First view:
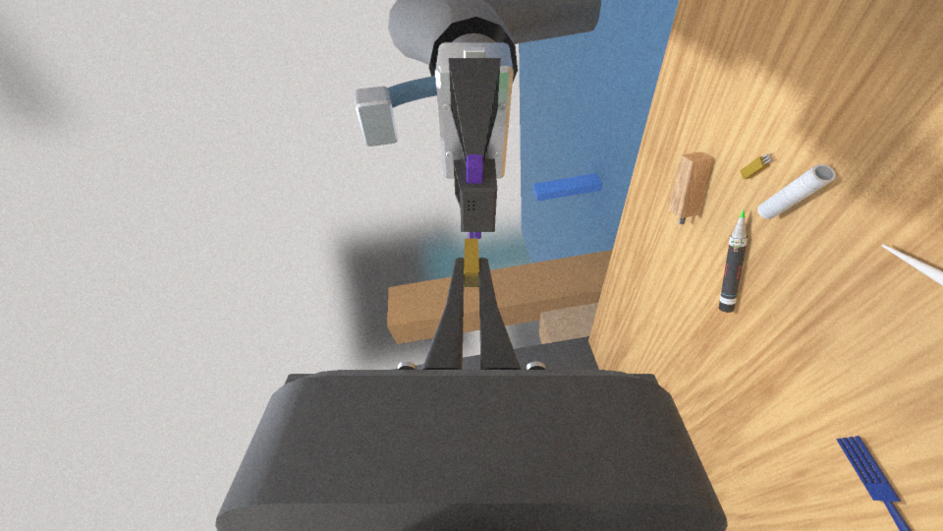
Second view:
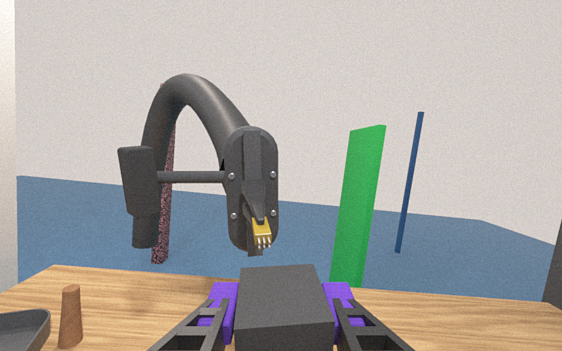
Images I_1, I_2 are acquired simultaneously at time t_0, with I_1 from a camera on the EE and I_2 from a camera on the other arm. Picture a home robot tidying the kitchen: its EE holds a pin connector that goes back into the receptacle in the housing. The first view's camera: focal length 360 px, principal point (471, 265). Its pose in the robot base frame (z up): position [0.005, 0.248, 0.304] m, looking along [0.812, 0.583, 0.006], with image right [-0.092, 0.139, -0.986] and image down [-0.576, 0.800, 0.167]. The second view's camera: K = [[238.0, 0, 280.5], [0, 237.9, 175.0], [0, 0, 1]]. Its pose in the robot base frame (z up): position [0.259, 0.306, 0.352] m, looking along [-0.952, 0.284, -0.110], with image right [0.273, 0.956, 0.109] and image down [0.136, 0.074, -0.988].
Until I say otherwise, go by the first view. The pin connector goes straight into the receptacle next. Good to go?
No. Swing the pin connector's back end 5 degrees away from the camera, pivoting on its tip. Then guide it straight in.
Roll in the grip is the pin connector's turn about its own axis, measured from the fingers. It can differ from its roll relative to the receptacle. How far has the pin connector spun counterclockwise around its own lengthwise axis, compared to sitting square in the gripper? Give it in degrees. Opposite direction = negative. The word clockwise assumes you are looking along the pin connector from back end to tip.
0
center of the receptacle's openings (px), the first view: (471, 205)
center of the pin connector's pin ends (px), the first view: (471, 237)
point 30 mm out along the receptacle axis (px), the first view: (471, 245)
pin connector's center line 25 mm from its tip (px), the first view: (471, 273)
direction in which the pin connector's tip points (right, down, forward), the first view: [0.00, -0.65, 0.76]
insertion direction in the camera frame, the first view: [0.00, -0.72, 0.70]
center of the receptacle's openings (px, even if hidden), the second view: (265, 276)
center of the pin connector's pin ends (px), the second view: (264, 245)
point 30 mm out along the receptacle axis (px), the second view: (264, 239)
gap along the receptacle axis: 0.024 m
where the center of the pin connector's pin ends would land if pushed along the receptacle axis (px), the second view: (266, 276)
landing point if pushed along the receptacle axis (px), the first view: (471, 205)
